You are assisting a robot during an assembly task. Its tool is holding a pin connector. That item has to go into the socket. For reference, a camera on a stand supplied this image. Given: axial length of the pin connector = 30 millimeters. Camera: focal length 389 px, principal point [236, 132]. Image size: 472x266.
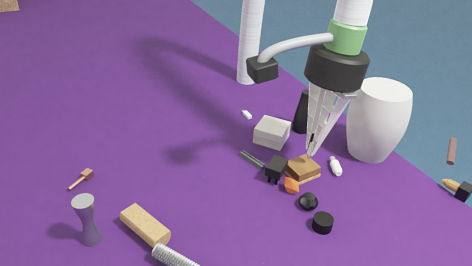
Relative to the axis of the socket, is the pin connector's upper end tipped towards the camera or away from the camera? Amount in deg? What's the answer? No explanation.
6° away
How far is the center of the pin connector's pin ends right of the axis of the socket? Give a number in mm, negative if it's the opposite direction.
8
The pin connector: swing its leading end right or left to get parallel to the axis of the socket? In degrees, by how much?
5° right
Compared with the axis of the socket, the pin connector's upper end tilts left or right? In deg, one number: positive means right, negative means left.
5
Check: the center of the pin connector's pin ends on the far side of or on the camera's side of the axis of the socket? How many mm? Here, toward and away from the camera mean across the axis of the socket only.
Unclear from this view: probably between 7 mm to the camera's side and 5 mm to the far side. A closer look or another angle would help.
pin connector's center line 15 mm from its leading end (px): [310, 150]
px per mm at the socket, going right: 0.6
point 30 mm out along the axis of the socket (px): [306, 145]
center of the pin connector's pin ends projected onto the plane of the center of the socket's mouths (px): [307, 162]
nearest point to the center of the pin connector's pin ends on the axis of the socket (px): [304, 155]
